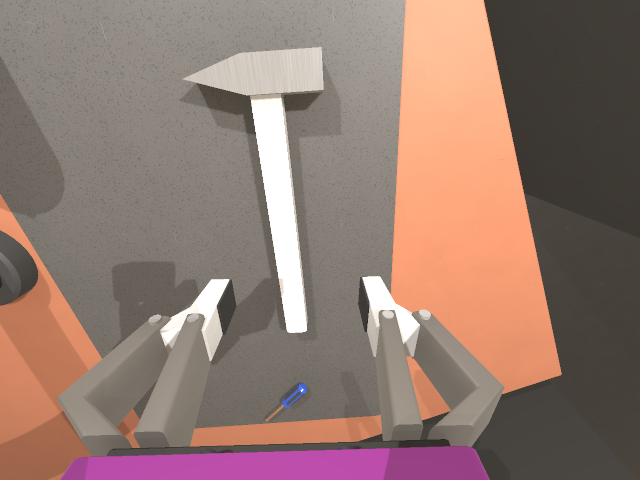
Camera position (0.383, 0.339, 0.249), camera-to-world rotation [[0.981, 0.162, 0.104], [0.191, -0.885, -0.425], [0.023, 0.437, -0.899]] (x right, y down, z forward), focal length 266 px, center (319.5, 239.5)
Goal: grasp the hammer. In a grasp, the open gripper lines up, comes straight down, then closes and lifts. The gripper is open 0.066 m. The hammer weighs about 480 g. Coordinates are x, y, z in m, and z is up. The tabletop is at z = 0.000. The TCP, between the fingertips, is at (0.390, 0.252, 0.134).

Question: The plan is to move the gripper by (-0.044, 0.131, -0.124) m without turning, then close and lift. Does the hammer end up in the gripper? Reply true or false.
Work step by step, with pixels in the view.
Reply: Open fingertips: (227, 32) and (319, 32)
Their height above the table: 0.010 m
Way in: clear.
Between the pads: nothing. They close 0.003 m to the side of it.
Answer: false

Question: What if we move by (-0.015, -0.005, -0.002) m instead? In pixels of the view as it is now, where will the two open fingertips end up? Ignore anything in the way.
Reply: (207, 294) and (329, 292)

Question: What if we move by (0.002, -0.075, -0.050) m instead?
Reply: (248, 328) and (328, 327)

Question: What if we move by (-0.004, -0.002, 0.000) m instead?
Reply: (226, 294) and (350, 292)

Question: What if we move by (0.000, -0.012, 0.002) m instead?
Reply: (231, 313) and (354, 310)
